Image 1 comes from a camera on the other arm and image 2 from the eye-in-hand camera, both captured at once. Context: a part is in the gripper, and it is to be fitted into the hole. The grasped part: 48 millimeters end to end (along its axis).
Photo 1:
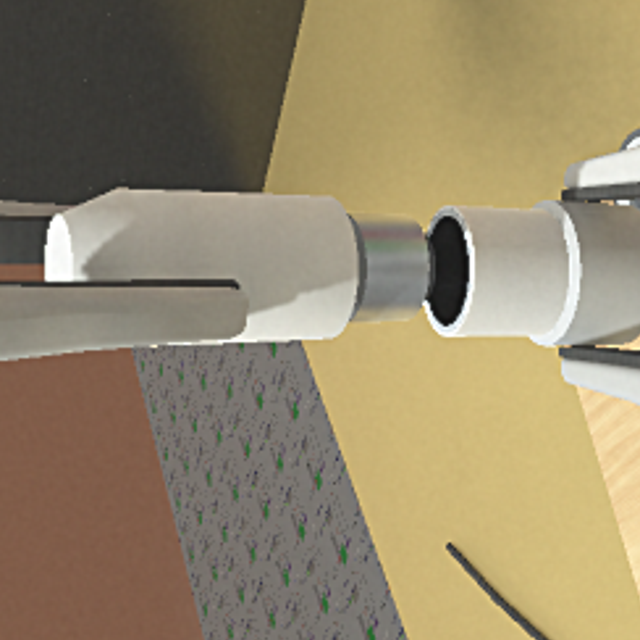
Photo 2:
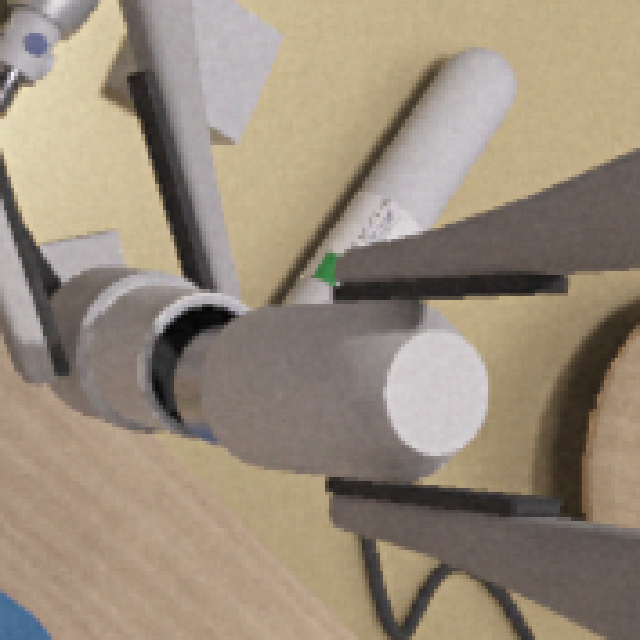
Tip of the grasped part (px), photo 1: (417, 267)
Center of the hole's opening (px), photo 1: (446, 270)
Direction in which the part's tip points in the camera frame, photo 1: [0.80, -0.02, 0.61]
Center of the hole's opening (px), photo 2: (206, 366)
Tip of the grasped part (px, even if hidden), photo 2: (221, 386)
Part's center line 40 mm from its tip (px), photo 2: (393, 391)
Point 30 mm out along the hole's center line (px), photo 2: (329, 398)
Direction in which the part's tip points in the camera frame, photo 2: [-0.55, -0.04, 0.83]
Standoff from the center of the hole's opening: 3.7 mm
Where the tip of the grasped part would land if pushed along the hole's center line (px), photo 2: (208, 382)
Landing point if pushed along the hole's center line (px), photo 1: (441, 267)
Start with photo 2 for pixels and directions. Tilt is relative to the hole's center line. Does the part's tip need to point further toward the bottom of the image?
No
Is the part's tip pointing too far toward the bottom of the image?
Yes
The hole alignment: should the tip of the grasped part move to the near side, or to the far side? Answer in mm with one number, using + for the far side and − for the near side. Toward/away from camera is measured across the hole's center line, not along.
-0.7
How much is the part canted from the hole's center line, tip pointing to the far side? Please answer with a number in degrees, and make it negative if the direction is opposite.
2
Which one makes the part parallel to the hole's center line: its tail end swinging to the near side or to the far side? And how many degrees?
Far side, 2°
